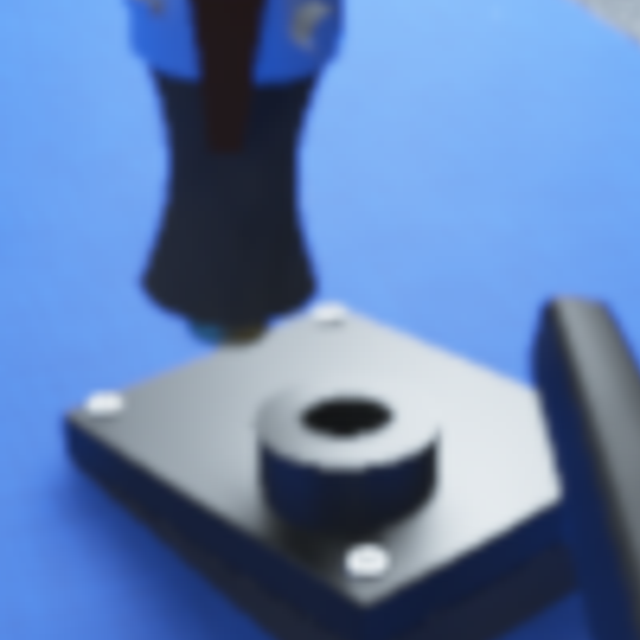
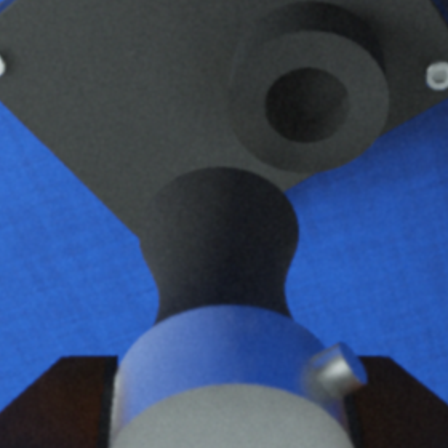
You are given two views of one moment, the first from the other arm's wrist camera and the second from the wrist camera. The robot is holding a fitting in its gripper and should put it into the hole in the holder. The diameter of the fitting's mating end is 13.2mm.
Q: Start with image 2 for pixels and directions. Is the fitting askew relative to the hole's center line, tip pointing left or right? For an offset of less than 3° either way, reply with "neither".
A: Left
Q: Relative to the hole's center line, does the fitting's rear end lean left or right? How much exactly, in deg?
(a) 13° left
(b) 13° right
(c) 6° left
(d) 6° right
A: d
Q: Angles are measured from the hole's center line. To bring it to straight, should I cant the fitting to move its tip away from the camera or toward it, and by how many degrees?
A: Tip toward the camera, 5°
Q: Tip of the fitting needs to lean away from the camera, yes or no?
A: No
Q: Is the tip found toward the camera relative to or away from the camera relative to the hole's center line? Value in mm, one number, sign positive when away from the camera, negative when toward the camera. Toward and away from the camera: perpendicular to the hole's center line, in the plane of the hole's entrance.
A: 17.2
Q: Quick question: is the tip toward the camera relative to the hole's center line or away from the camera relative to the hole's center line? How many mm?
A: Away, 17.2 mm
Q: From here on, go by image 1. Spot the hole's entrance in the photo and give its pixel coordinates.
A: (347, 416)
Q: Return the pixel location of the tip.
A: (228, 327)
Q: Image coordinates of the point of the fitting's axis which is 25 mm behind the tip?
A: (232, 177)
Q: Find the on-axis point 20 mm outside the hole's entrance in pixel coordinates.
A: (343, 289)
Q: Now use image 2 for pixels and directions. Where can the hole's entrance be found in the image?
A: (306, 106)
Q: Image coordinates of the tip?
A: (217, 212)
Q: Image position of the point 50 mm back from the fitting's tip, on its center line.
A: (228, 418)
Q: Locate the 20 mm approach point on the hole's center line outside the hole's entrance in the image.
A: (306, 173)
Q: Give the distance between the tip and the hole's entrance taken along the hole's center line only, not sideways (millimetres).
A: 8.5 mm
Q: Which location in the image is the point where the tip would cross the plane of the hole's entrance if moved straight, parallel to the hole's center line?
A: (221, 184)
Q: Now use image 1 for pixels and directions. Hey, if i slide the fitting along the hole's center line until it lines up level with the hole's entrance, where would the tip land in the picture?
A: (231, 378)
